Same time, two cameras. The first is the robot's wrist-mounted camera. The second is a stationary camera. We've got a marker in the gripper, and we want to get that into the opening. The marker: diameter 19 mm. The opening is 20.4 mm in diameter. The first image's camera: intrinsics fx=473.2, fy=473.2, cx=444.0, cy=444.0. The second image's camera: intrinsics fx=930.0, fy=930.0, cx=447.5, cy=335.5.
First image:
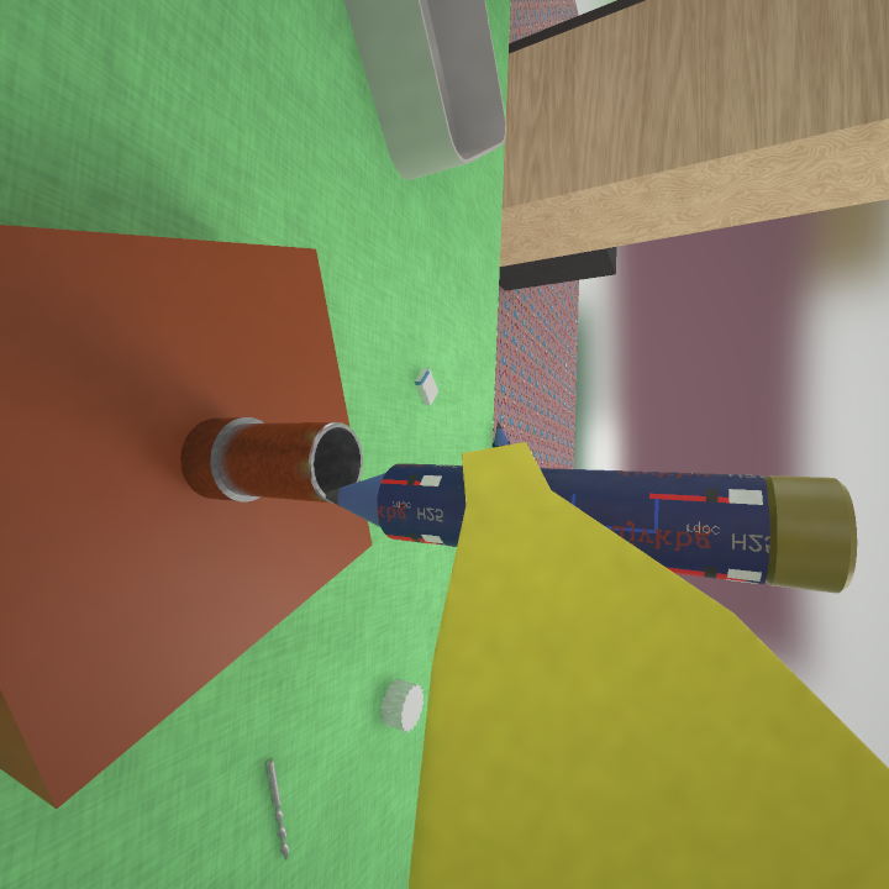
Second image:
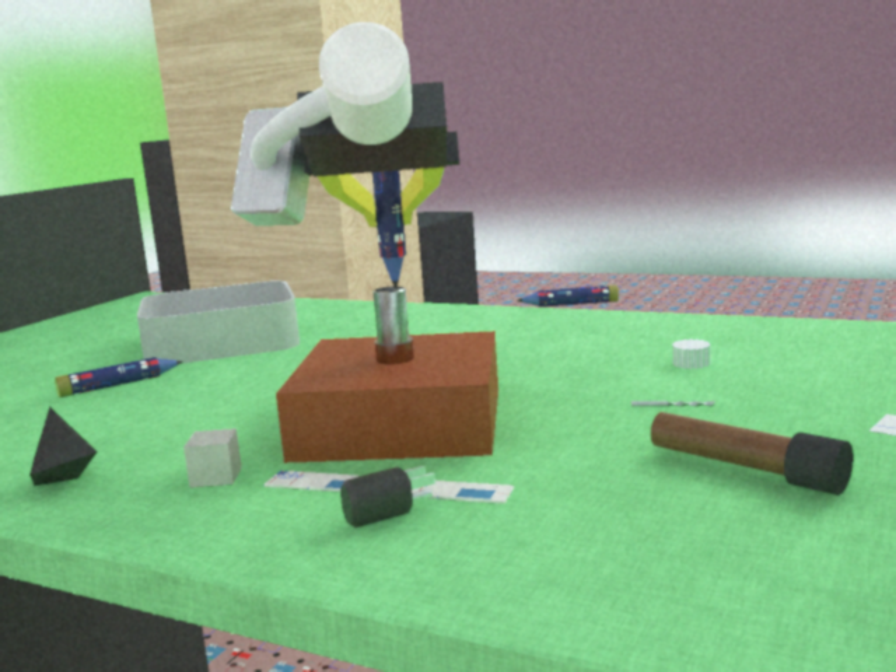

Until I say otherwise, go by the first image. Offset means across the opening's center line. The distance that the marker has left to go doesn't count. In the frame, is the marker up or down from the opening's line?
It's down from the line in the frame.

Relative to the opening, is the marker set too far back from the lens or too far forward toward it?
Too far forward toward the lens, 6.1 mm.

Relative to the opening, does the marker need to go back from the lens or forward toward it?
Back from the lens, 6.1 mm.
